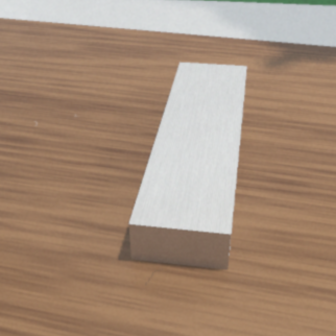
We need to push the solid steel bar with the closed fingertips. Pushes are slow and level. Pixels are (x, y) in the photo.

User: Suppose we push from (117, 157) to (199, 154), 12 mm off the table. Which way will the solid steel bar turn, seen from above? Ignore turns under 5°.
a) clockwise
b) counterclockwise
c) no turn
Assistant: b
